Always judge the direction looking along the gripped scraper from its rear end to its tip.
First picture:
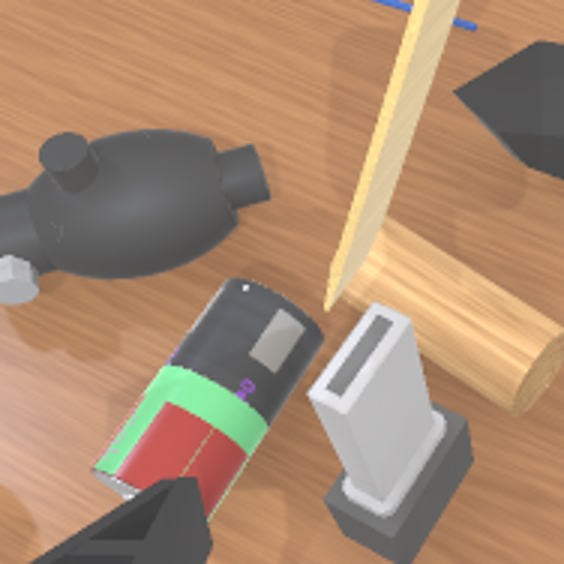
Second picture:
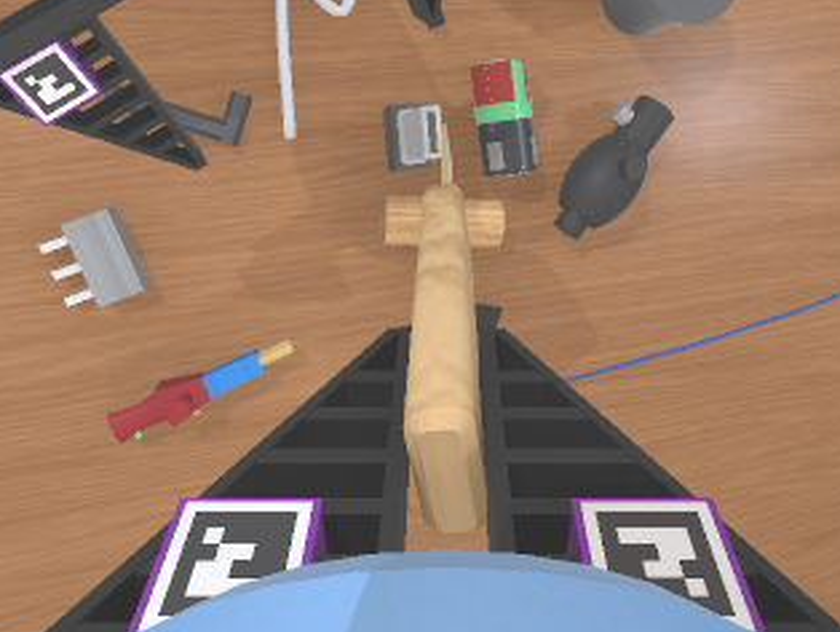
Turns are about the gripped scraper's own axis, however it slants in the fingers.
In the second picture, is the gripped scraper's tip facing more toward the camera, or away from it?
away
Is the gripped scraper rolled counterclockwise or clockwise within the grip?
counterclockwise
